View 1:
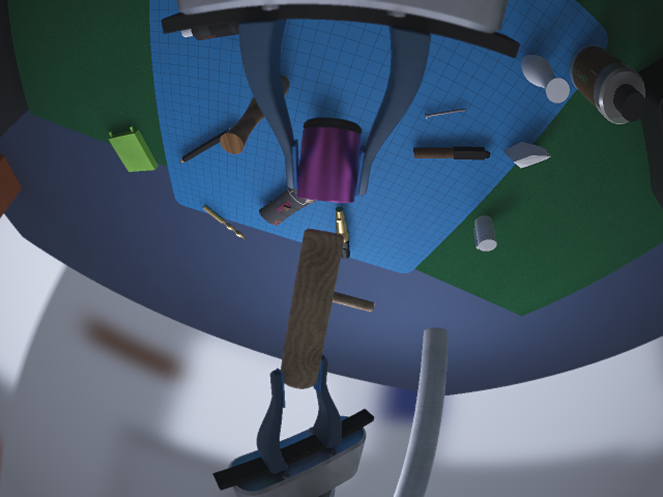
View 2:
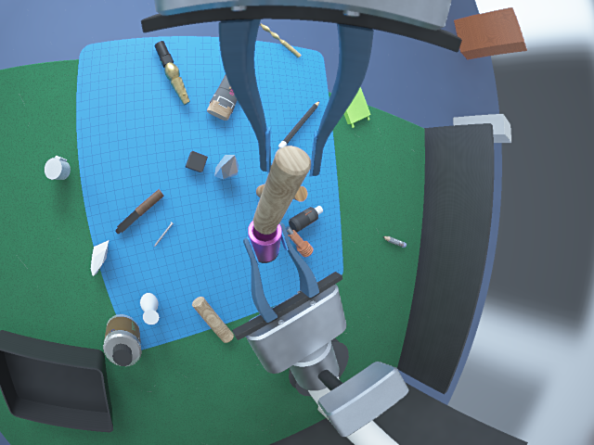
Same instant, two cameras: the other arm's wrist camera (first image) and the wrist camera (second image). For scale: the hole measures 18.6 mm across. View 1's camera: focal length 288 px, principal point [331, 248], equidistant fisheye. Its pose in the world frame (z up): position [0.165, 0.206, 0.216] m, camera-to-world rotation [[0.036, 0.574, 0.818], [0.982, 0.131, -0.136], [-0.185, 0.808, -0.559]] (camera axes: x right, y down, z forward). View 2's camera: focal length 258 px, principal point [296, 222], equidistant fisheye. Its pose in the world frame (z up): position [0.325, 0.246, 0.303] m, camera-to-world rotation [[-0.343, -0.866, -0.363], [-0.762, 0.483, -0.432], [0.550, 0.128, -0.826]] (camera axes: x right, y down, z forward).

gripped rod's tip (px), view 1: [324, 231]
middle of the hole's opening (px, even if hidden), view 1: [325, 199]
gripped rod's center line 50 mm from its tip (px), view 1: [305, 337]
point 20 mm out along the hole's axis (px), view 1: [321, 243]
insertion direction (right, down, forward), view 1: [0.10, -0.97, -0.22]
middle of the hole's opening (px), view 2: [264, 230]
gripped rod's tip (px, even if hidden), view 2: [265, 223]
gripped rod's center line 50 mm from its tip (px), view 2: [282, 184]
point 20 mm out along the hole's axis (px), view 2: [265, 215]
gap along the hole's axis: 14.1 mm
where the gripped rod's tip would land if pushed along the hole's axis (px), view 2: [264, 233]
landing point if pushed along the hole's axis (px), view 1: [328, 200]
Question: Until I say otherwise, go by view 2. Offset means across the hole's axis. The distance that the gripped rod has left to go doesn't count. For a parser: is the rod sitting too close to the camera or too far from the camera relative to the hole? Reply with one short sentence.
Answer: It is too close to the camera.
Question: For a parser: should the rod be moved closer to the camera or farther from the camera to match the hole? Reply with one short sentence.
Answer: It should be moved farther from the camera.
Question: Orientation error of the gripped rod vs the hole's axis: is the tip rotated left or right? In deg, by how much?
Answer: left, 10 degrees
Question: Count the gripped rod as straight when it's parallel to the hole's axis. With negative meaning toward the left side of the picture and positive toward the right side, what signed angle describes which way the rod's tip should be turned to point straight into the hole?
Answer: +10°
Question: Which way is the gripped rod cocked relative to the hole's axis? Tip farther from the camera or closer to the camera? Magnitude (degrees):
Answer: farther, 8 degrees
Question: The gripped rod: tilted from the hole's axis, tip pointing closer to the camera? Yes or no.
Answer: no
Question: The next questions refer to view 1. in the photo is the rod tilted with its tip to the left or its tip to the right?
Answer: right
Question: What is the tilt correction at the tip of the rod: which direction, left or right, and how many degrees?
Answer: Left, 5°
